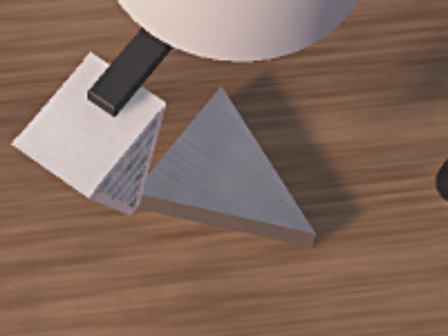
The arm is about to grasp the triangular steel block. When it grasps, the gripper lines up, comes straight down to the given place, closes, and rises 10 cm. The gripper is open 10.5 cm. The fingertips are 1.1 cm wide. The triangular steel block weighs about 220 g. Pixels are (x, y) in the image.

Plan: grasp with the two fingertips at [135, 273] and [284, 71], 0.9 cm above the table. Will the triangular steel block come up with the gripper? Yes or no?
Yes
